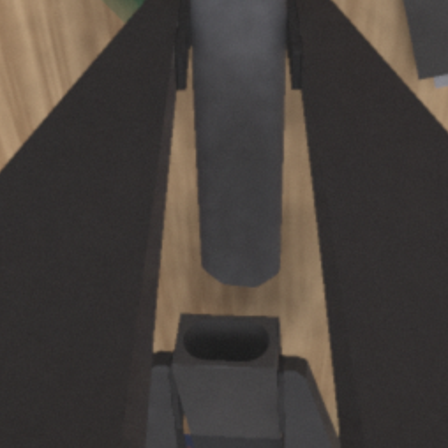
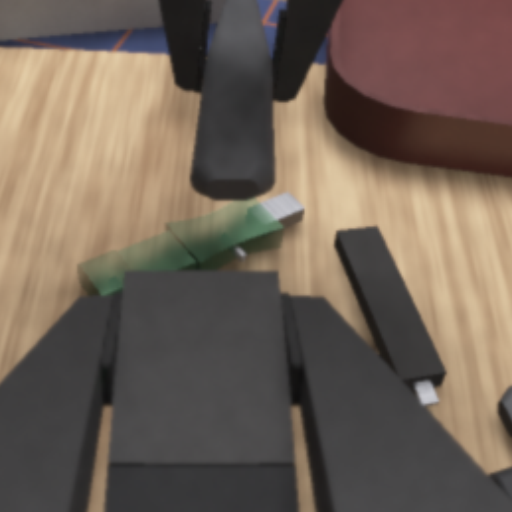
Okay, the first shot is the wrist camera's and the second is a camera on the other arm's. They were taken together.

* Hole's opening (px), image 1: [226, 340]
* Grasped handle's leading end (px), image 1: [240, 278]
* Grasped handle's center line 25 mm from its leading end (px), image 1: [239, 184]
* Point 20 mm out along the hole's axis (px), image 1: [218, 289]
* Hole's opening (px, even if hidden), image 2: [201, 304]
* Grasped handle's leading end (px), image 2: [232, 189]
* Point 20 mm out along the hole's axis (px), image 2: [201, 224]
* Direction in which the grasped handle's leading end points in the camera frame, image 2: [-0.05, 0.54, -0.84]
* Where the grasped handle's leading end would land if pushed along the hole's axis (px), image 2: [236, 294]
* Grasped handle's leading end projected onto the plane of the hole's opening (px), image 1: [249, 348]
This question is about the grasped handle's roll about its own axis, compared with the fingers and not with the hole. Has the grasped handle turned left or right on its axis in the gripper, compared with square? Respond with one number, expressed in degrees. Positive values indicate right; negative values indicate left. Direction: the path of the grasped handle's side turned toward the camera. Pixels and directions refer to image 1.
-8.7
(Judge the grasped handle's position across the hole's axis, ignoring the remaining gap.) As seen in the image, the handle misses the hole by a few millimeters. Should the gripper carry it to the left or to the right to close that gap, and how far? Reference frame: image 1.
To the left, 4.8 mm
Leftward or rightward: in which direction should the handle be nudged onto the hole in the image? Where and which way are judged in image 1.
Leftward
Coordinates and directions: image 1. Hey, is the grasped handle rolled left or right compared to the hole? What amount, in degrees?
3.1° left
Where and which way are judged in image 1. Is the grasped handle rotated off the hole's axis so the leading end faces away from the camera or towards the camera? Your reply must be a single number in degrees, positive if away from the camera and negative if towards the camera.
-6.0
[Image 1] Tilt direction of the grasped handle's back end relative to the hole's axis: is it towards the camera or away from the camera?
Away
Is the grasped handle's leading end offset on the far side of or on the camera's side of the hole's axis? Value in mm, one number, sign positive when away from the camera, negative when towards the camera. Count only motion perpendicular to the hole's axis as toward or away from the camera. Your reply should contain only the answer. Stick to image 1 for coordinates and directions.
-3.1
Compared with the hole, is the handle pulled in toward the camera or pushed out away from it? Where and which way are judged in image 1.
Pulled in
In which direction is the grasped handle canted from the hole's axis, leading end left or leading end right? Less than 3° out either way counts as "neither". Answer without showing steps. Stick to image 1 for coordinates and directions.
Left
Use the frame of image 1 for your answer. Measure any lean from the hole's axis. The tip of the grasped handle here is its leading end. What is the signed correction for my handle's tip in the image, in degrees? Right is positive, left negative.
4.4°
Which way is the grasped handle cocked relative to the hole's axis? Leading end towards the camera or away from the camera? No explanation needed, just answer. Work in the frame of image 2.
Towards
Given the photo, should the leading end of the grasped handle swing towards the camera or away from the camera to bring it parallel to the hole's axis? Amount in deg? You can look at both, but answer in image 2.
6.8° away
